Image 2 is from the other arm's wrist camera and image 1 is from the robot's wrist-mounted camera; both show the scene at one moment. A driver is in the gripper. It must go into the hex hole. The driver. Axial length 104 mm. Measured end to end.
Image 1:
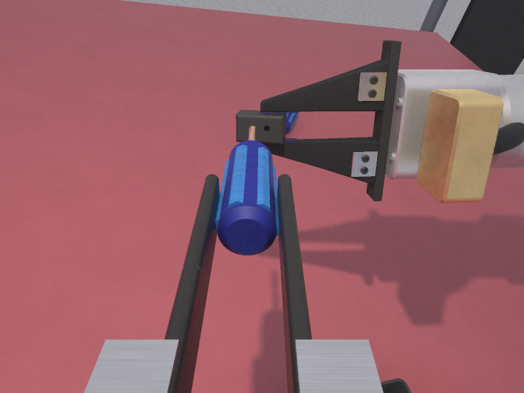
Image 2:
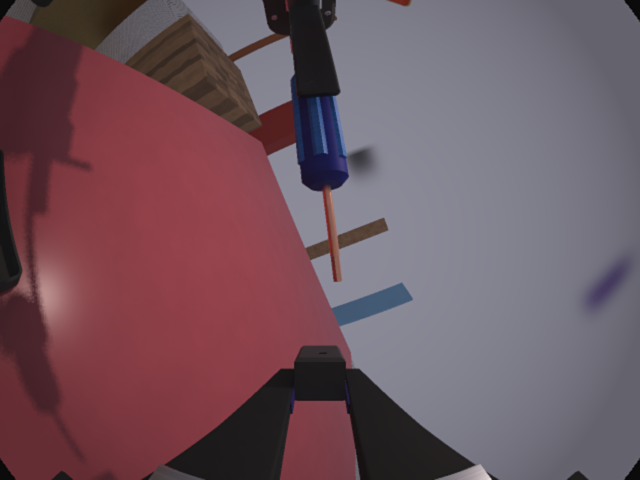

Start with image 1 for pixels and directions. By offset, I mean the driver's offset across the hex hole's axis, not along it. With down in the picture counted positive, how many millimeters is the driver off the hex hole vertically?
-6.4 mm

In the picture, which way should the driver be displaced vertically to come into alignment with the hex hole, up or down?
Down

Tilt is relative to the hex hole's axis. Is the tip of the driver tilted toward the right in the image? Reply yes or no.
no

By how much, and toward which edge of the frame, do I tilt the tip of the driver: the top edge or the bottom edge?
7° toward the bottom edge

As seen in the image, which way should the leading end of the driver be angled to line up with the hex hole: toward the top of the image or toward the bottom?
bottom

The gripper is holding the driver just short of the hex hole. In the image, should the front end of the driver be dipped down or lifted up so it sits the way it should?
down

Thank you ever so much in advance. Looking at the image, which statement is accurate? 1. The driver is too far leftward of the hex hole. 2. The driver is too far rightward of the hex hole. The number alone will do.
1

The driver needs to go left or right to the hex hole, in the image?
Right
